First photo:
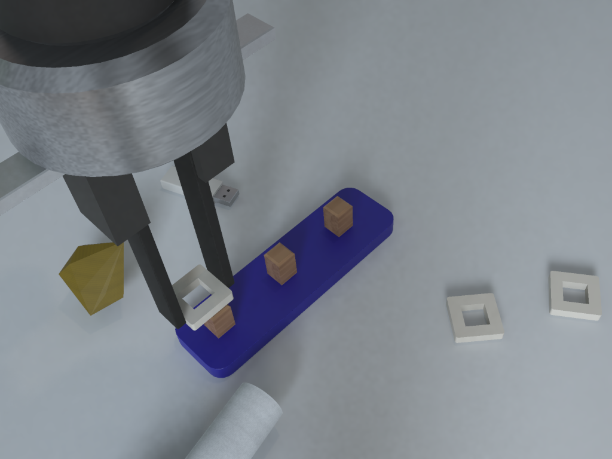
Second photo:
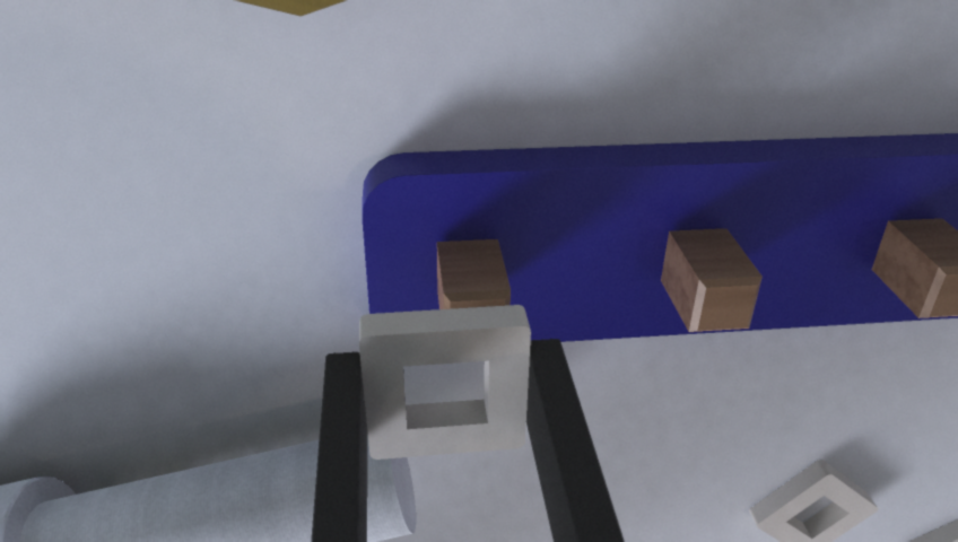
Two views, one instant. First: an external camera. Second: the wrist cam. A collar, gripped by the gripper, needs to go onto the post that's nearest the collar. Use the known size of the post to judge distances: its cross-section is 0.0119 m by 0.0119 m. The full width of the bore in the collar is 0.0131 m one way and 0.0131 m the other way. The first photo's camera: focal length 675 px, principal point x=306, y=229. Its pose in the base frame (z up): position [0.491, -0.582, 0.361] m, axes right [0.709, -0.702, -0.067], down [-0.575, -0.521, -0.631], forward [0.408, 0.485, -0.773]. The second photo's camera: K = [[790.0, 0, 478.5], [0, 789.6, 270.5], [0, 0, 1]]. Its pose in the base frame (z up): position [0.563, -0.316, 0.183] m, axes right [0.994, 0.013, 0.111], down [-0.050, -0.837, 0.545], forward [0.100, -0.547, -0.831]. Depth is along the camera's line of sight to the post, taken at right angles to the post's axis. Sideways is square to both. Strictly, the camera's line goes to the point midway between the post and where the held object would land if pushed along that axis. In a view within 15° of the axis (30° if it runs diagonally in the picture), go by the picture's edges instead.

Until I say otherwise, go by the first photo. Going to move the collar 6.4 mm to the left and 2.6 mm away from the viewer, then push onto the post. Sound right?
No. That move goes the wrong way. Shift the collar 6.4 mm to the right and 2.6 mm away from the viewer. Then slide it straight on.
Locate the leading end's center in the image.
x=198, y=299
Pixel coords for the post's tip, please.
x=214, y=306
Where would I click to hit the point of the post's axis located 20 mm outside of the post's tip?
x=207, y=283
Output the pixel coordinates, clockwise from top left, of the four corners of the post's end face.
x=200, y=306, x=215, y=294, x=227, y=305, x=212, y=317
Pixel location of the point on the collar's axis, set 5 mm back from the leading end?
x=196, y=294
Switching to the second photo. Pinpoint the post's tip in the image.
x=477, y=322
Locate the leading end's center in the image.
x=444, y=372
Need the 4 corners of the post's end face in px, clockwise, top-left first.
x=450, y=301, x=505, y=298, x=503, y=342, x=450, y=345
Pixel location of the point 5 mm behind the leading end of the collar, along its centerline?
x=446, y=392
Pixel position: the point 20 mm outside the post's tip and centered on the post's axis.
x=491, y=398
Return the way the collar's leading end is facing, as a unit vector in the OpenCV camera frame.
[-0.11, -0.55, 0.83]
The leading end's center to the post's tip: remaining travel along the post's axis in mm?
13.3 mm
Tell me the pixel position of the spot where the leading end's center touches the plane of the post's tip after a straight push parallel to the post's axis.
x=438, y=323
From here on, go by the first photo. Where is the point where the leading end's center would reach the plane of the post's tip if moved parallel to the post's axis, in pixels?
x=203, y=314
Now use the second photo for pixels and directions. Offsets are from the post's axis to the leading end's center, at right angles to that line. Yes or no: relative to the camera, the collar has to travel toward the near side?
No
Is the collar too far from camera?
No
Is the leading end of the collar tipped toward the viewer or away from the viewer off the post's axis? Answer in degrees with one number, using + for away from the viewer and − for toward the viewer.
0
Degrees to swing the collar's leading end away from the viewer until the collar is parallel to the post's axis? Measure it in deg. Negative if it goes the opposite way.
0
